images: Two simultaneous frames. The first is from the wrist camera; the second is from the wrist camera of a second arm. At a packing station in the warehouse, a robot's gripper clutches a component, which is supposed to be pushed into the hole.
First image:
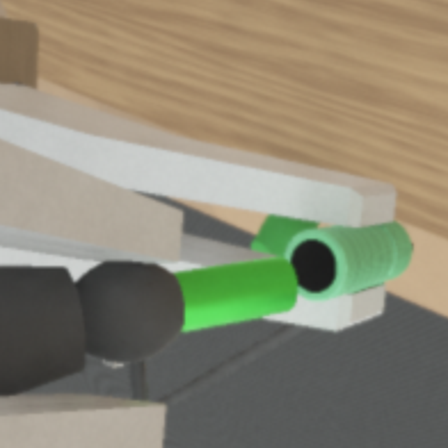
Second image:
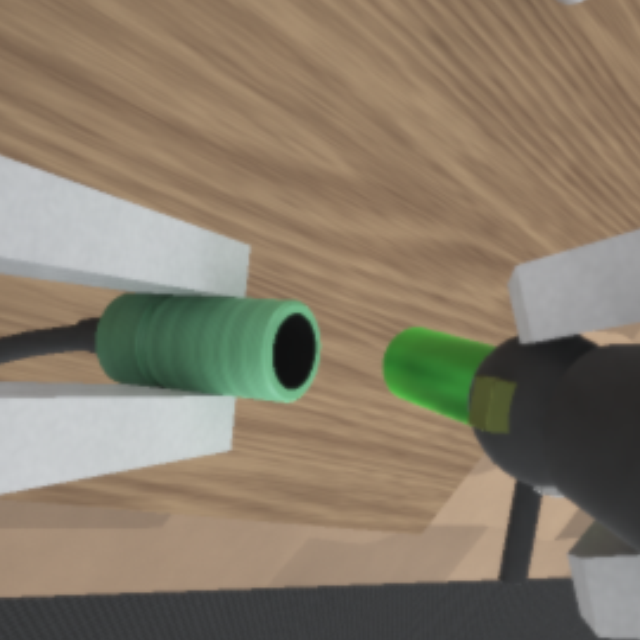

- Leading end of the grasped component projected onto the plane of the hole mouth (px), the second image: [311, 354]
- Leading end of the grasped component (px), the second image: [412, 363]
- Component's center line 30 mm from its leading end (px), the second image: [635, 435]
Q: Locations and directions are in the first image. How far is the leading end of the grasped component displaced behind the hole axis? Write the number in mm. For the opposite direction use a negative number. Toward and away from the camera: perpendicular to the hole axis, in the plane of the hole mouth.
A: -2.7
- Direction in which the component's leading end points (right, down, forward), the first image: [0.86, -0.14, 0.48]
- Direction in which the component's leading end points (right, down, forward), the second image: [-0.52, -0.10, 0.85]
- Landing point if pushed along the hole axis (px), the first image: [331, 271]
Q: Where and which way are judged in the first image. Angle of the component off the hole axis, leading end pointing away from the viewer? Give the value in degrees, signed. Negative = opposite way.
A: -31
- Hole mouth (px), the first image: [313, 266]
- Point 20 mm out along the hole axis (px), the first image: [229, 286]
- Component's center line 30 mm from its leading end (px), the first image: [46, 323]
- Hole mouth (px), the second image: [294, 351]
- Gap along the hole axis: 12.1 mm
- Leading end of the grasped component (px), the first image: [285, 283]
